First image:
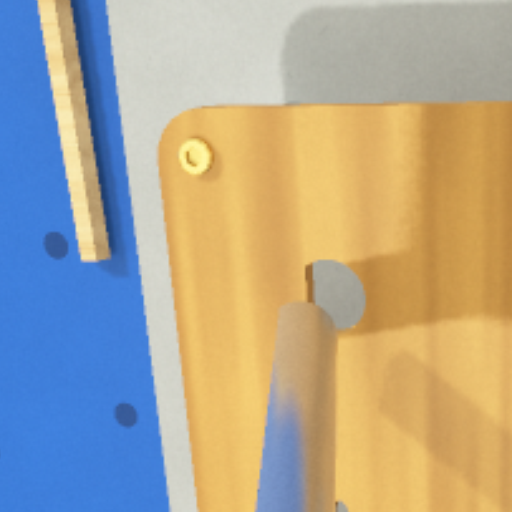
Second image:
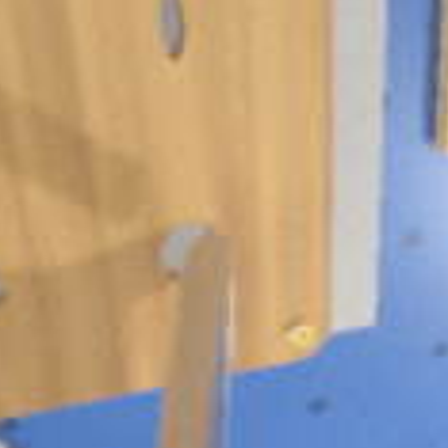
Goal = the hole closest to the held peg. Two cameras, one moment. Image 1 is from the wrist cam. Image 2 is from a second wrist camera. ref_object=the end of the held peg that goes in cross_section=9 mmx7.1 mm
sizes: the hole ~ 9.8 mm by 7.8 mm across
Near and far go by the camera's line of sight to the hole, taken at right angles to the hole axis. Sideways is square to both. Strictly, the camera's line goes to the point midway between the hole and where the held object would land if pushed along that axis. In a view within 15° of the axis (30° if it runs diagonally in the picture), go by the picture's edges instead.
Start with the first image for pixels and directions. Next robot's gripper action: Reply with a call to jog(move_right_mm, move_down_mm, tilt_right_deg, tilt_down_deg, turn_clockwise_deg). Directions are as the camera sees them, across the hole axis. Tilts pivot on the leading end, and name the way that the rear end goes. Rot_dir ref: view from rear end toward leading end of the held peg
jog(1.0, -2.7, -16, -7, -4)
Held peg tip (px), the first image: (301, 336)
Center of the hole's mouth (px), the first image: (328, 298)
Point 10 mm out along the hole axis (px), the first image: (305, 318)
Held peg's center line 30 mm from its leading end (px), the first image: (292, 450)
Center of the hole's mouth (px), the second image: (194, 253)
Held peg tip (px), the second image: (214, 264)
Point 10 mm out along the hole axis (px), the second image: (210, 286)
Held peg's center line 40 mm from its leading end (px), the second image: (204, 404)
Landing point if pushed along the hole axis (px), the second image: (200, 236)
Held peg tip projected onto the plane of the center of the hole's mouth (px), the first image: (321, 318)
